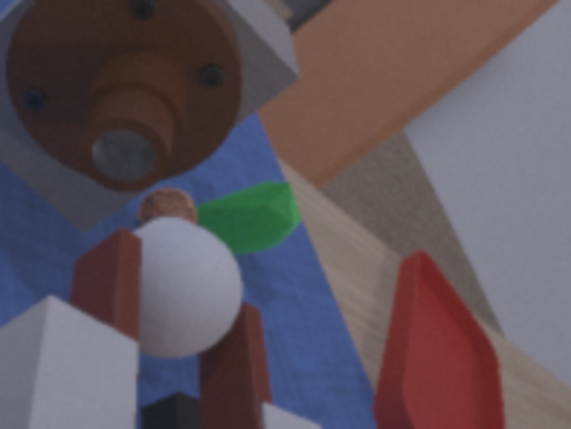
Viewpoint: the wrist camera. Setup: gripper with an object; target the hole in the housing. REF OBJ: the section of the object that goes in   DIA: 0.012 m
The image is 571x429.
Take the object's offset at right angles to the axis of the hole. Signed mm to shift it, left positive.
11.2 mm
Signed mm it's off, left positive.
-11.2 mm
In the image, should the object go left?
Yes
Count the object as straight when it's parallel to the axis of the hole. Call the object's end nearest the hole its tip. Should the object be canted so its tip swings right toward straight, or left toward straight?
Right
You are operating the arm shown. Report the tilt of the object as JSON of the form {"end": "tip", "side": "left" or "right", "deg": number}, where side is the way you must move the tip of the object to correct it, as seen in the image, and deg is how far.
{"end": "tip", "side": "right", "deg": 5}
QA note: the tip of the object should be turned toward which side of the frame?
Right
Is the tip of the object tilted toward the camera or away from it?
away
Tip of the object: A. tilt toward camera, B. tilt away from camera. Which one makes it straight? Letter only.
A
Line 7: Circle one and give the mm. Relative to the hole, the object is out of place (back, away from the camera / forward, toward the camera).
Back, away from the camera, 3.9 mm
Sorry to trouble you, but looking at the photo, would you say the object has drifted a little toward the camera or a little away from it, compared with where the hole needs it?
away
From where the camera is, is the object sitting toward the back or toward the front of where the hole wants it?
back
